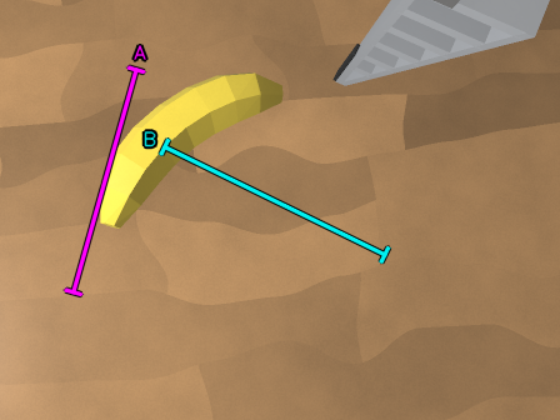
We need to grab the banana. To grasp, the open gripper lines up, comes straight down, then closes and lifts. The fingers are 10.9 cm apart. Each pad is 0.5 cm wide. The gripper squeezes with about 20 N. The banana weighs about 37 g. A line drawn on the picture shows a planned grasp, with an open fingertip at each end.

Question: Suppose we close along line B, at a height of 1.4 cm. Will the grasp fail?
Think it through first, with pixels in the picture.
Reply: Open fingertips: (164, 146) and (384, 254)
Way in: a finger hits the banana at (164, 135).
Answer: Yes.
